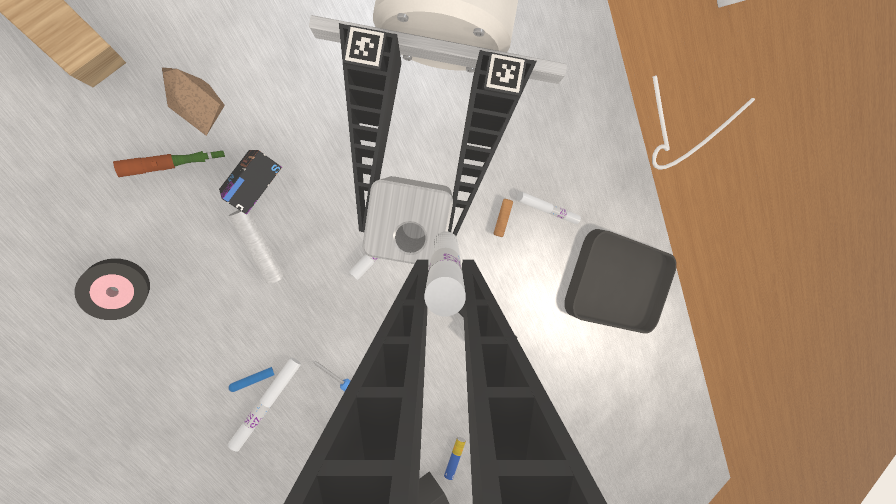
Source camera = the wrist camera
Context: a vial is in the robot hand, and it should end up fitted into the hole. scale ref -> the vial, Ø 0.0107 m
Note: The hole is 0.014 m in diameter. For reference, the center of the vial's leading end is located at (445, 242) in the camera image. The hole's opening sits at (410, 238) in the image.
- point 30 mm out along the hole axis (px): (404, 251)
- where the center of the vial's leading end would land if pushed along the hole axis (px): (445, 240)

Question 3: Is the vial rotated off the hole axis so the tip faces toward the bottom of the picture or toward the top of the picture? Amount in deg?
1.1° down
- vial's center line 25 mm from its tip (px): (445, 253)

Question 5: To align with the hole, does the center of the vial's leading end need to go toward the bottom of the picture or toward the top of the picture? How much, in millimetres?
0.9 mm up

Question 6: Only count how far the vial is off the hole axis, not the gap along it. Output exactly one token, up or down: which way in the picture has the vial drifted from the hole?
down

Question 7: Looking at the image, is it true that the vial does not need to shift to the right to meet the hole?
Yes

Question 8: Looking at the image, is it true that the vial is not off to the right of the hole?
No
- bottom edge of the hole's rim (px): (410, 253)
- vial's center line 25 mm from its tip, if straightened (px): (446, 254)
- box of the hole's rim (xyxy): [394, 223, 425, 253]
